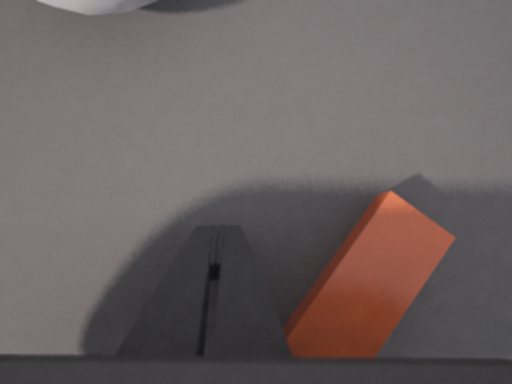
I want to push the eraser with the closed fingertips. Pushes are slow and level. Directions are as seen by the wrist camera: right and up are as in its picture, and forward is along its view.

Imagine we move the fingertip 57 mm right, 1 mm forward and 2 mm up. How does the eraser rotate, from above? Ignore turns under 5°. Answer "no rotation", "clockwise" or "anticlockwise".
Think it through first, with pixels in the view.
The push goes from [219, 232] to [406, 224].
In the view, it goes mostly right.
The center of mass is at [361, 291].
The push's line passes above the center of mass.
Pushing right, above the center of mass, turns it clockwise.
Answer: clockwise

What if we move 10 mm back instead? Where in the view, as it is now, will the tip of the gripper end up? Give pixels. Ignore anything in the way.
[216, 236]

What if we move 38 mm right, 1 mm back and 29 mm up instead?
[345, 136]

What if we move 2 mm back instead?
[218, 233]

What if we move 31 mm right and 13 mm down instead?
[323, 276]
